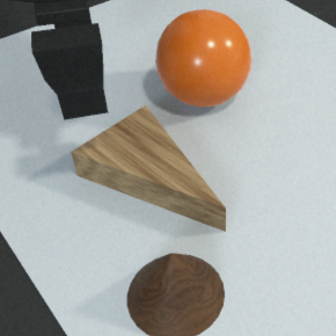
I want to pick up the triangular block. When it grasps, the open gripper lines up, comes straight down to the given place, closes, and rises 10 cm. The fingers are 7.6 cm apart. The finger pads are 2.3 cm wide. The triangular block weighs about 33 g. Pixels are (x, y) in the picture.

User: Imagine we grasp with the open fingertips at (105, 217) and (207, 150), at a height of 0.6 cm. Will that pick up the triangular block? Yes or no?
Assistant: Yes
